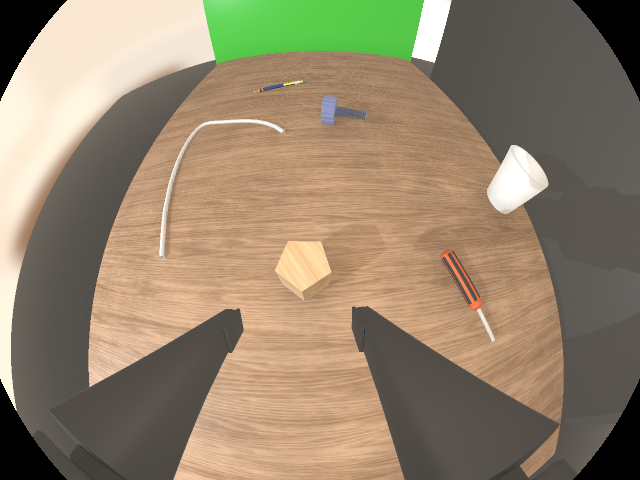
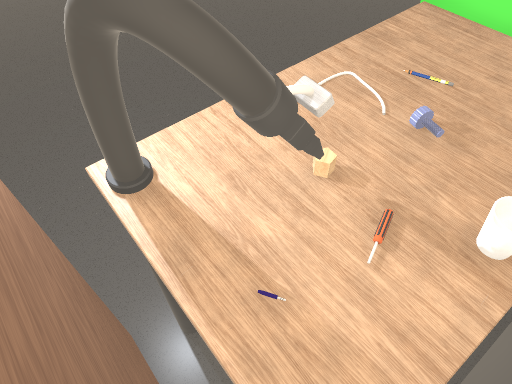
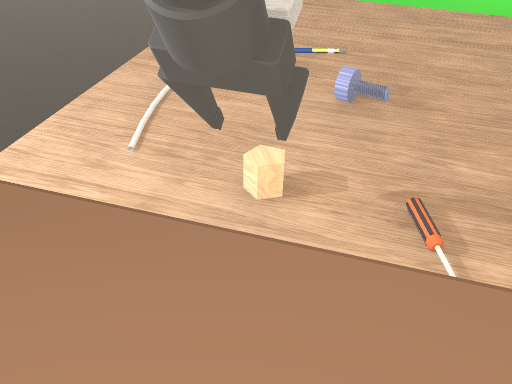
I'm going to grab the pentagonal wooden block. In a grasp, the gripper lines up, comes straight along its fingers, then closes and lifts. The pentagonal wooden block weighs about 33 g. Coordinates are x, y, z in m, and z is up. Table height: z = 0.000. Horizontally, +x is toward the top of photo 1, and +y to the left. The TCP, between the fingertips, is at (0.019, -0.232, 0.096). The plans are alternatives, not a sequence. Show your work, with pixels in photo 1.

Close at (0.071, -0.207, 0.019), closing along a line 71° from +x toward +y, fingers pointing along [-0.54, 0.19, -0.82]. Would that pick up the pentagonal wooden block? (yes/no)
Open fingertips: (252, 260) and (307, 280)
Their height above the table: 0.019 m
Way in: a finger hits the pentagonal wooden block at (317, 248).
Answer: no

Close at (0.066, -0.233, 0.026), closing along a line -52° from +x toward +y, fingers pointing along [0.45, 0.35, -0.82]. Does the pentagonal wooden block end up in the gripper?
Open fingertips: (280, 291) and (332, 254)
Their height above the table: 0.026 m
Way in: clear.
The fingers overlap it by 0.021 m from their tips.
Width at the pads: 0.039 m
Once gripped, the pads press on it about 20° from head-on.
Weight: about 33 g
Center of mass: (304, 270)
The pads can hold that.
Answer: Yes.

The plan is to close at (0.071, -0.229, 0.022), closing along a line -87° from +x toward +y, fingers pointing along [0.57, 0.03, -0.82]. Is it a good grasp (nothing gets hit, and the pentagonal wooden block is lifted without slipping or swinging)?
Open fingertips: (272, 270) and (333, 268)
Their height above the table: 0.022 m
Way in: clear.
The fingers overlap it by 0.028 m from their tips.
Width at the pads: 0.044 m
Once gripped, the pads press on it head-on.
Weight: about 33 g
Center of mass: (304, 270)
The pads can hold that.
Answer: Yes.

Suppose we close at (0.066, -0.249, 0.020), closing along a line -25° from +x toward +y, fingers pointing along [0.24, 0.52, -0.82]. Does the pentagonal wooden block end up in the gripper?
Open fingertips: (311, 302) and (336, 249)
Their height above the table: 0.020 m
Way in: clear.
The fingers overlap it by 0.019 m from their tips.
They meet a corner or a slope.
That's too steep for friction to hold.
Answer: No.

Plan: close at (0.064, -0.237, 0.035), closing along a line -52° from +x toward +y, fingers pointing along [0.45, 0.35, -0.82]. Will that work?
Open fingertips: (283, 292) and (337, 253)
Their height above the table: 0.035 m
Way in: clear.
The fingers overlap it by 0.012 m from their tips.
Width at the pads: 0.037 m
Once gripped, the pads press on it about 20° from head-on.
Weight: about 33 g
Center of mass: (304, 270)
The pads can hold that.
Answer: Yes
